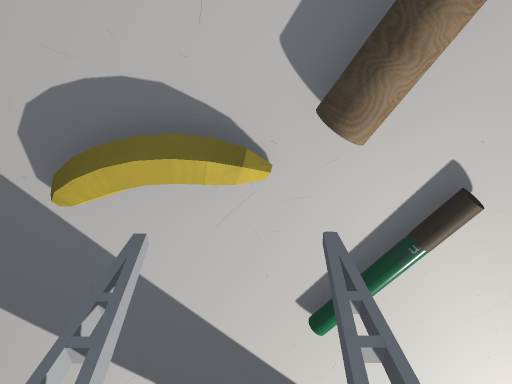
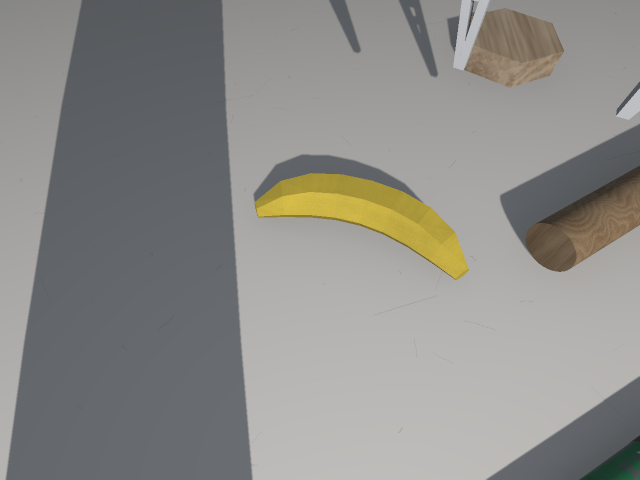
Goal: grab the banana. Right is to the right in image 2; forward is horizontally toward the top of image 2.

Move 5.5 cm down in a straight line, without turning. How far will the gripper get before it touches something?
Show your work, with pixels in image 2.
Path of the gripper's tip: (536, 89) to (482, 182)
Height above the table: 9.7 cm to 4.2 cm
Nothing is in the way.
Answer: All the way
